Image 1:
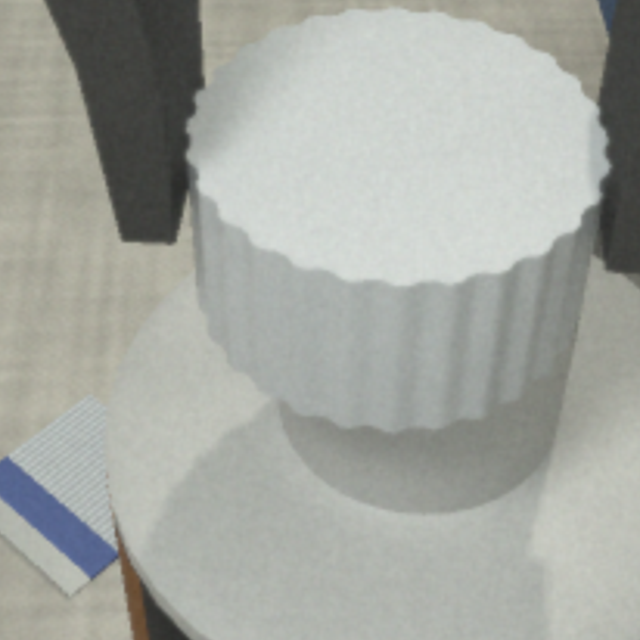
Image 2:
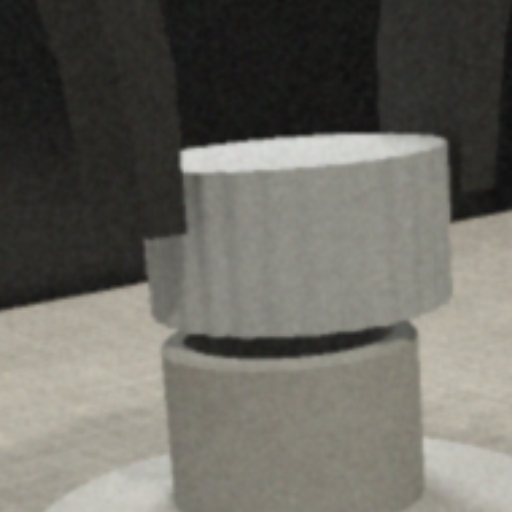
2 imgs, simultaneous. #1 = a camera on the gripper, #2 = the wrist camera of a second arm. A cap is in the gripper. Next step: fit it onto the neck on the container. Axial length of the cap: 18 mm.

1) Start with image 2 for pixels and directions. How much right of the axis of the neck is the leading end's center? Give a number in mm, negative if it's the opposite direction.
1.7
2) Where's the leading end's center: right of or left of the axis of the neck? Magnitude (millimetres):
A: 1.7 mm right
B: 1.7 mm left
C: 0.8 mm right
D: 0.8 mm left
A
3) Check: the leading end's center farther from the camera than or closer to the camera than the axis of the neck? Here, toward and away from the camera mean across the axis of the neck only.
Farther
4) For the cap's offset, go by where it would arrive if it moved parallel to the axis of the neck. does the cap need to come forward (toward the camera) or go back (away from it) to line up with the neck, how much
forward, 5.3 mm
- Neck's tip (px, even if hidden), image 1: x=431, y=269
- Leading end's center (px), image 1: x=389, y=277
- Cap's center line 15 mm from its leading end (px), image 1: x=397, y=161
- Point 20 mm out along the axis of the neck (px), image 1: x=445, y=114
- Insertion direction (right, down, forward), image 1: [-0.05, 0.73, 0.68]
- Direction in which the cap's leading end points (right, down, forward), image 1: [-0.05, 0.73, 0.68]
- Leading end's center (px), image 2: x=300, y=302
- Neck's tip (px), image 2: x=288, y=333
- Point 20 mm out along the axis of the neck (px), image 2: x=276, y=166
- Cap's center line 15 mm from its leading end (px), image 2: x=292, y=180
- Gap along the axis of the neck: 2.6 mm
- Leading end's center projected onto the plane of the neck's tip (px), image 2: x=301, y=323
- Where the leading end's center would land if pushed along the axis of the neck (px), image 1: x=388, y=295
